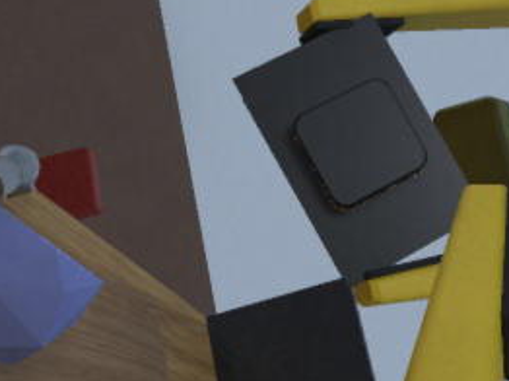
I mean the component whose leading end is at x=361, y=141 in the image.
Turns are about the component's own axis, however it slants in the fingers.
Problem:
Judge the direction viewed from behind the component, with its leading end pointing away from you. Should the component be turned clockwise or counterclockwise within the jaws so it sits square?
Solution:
Counterclockwise
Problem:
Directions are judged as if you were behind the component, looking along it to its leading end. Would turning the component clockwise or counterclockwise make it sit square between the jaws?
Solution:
Counterclockwise
